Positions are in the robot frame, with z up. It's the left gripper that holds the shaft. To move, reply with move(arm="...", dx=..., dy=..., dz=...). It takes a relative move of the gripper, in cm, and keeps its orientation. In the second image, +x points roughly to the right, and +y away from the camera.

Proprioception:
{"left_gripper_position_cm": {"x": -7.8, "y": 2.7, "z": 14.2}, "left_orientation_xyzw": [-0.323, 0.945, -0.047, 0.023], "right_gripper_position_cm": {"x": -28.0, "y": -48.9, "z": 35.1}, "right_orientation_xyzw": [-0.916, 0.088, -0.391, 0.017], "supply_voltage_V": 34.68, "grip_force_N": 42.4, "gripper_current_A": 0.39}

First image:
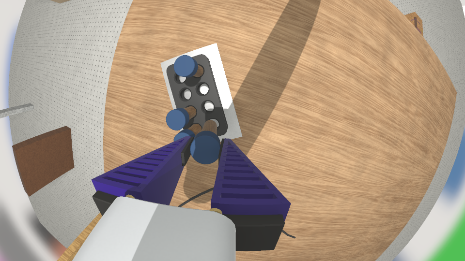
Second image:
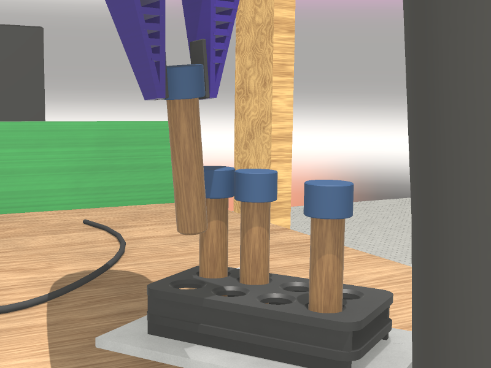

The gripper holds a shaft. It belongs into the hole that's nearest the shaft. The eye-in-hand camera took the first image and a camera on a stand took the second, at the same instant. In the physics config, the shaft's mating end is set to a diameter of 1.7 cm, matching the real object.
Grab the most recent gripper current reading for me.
0.39 A
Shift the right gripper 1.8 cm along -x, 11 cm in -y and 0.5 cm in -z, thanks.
move(arm="right", dx=-1.8, dy=-11.0, dz=-0.5)
